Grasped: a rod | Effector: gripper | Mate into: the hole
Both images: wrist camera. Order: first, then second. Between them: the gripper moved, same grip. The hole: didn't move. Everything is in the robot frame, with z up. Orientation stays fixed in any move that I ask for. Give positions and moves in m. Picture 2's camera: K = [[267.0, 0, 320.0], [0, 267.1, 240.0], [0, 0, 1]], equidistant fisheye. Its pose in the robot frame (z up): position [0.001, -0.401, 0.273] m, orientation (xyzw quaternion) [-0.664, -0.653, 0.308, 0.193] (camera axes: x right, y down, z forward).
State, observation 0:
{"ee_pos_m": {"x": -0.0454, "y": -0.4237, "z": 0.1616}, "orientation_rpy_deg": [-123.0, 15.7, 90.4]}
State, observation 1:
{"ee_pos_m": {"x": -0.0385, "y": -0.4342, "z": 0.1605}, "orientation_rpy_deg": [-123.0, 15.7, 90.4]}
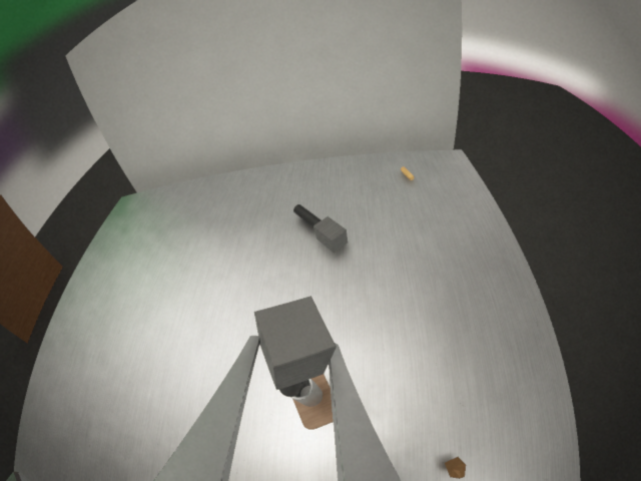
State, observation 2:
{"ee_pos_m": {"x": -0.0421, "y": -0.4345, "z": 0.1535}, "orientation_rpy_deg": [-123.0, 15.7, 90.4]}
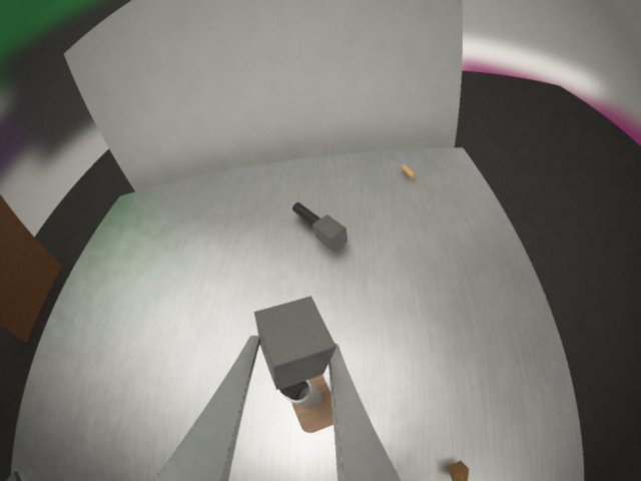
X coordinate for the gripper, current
-0.0421
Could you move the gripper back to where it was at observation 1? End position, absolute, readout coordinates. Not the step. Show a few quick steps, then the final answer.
Now at {"x": -0.0421, "y": -0.4345, "z": 0.1535}
Move by {"x": 0.0036, "y": 0.0003, "z": 0.0070}
x: -0.0421 + 0.0036 = -0.0385
y: -0.4345 + 0.0003 = -0.4342
z: 0.1535 + 0.0070 = 0.1605
So: {"x": -0.0385, "y": -0.4342, "z": 0.1605}
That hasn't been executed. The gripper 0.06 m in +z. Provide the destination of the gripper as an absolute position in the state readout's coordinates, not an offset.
{"x": -0.0421, "y": -0.4345, "z": 0.2135}
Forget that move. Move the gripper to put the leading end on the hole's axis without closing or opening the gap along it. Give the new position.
{"x": -0.0442, "y": -0.4338, "z": 0.1535}
